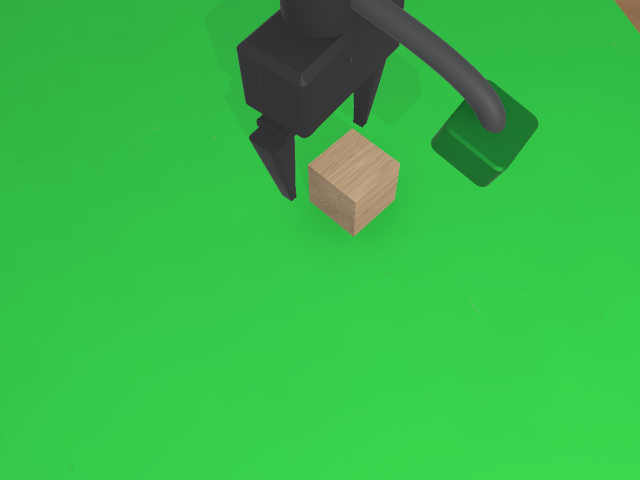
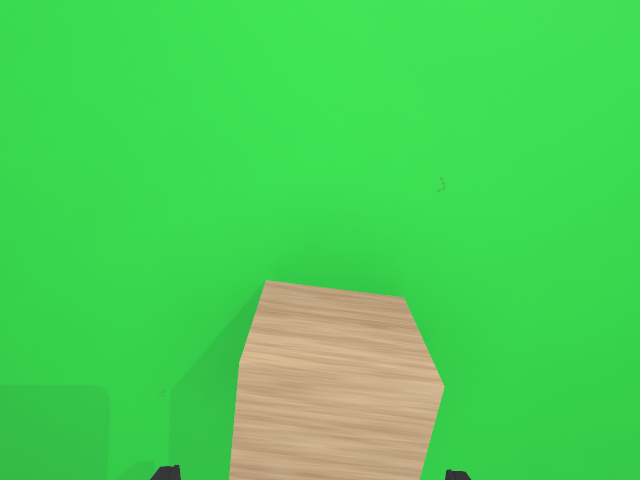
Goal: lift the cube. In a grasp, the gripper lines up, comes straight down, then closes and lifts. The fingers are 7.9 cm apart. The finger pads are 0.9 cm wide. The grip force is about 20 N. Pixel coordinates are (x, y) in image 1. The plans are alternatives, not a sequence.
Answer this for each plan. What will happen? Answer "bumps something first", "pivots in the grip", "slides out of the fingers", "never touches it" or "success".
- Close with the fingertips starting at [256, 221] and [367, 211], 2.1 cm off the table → bumps something first
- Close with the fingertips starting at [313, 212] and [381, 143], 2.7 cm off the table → success
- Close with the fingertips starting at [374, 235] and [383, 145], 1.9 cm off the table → slides out of the fingers
